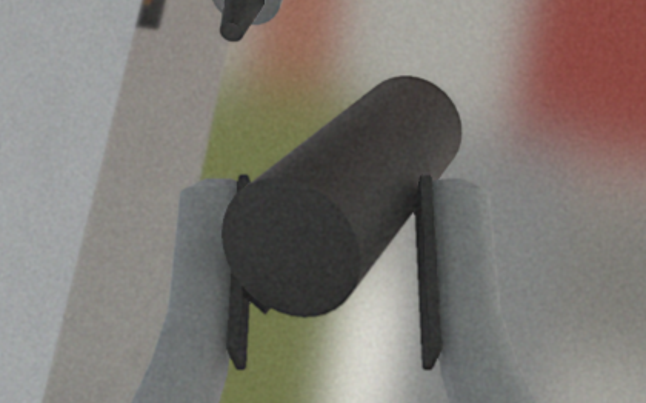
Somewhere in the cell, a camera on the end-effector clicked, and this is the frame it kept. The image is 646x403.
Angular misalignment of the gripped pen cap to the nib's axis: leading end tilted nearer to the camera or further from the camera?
Further
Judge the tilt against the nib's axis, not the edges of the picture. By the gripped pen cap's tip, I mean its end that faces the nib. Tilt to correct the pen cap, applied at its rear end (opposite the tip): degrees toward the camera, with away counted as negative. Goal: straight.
-22°
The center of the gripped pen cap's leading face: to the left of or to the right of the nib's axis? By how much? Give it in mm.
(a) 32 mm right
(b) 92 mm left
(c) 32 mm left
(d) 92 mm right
a
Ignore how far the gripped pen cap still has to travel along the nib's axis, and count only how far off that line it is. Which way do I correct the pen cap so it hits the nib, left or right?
left
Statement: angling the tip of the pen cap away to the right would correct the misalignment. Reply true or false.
false
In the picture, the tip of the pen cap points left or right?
right
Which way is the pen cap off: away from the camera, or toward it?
away
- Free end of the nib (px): (231, 32)
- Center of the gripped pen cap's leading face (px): (410, 127)
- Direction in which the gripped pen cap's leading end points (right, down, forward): [0.38, -0.31, 0.87]
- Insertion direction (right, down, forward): [0.16, -0.71, 0.69]
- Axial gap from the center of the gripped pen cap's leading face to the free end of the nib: 5 mm
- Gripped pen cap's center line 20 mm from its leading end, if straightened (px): (397, 221)
